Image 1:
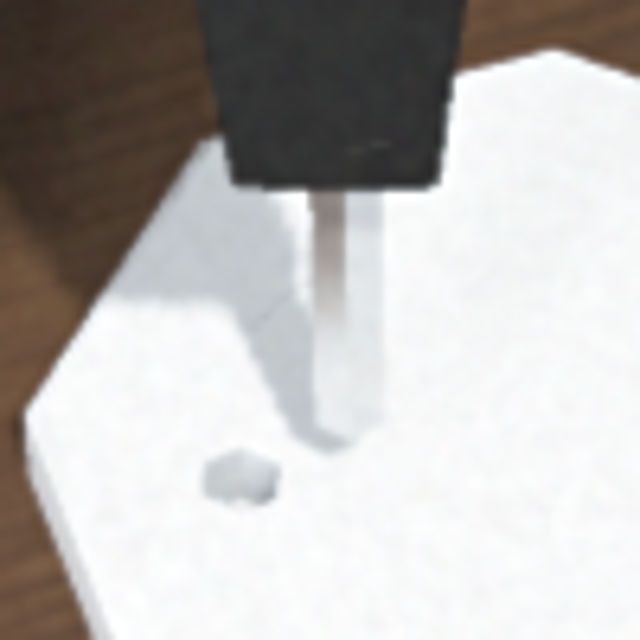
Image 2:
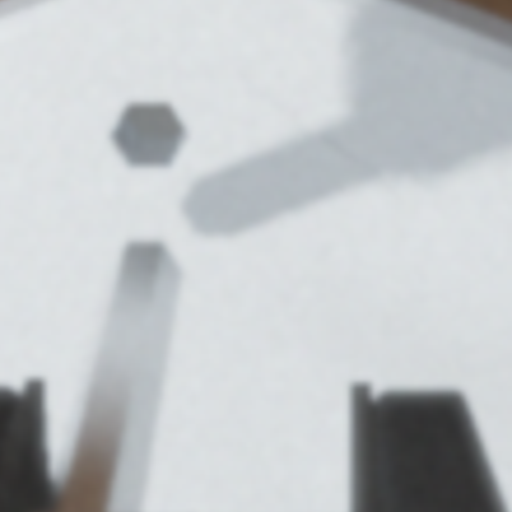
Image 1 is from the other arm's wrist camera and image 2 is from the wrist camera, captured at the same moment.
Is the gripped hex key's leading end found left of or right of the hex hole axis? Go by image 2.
Right
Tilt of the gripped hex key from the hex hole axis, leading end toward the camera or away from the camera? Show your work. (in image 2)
If it were straight, the gripped hex key would be seen about 27° from end-on
It's seen about 24° from end-on
Its back end leans 27 - 24 = 3° toward the camera, so its leading end points away from the camera
=> Away
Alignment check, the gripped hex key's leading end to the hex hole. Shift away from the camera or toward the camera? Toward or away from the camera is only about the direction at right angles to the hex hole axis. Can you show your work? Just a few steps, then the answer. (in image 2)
Image 2: leading end at (146, 269), hex hole at (150, 136)
Image 1: leading end at (352, 412), hex hole at (241, 476)
Let g be the gap along the axis, d the offset away from image 2's camera, and s the offset to the right in image 2
s ≈ 2.1 mm
In image 2 it looks 10.0 mm out along the axis: 0.39 g + 0.92 d - 0.02 s = 10.0
In image 1 it looks 4.7 mm out along the axis: 0.61 g - 0.22 d + 0.76 s = 4.7
Solving: g = 7.8 mm, d = 7.6 mm
=> Toward
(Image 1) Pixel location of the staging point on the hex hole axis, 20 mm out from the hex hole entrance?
(245, 301)
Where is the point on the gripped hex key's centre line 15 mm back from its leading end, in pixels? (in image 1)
(348, 275)
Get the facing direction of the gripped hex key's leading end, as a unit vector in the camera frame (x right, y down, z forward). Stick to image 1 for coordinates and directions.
[0.00, 0.74, 0.68]
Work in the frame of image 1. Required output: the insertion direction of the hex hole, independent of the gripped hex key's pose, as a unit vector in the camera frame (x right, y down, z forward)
[-0.05, 0.72, 0.69]
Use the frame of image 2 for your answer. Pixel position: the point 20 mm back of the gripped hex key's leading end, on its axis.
(120, 384)
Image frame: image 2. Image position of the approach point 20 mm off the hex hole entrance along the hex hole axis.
(122, 243)
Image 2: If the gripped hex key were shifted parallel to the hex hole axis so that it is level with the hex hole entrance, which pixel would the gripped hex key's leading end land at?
(155, 227)
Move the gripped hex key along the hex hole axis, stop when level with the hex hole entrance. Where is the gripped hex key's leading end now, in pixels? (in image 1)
(348, 478)
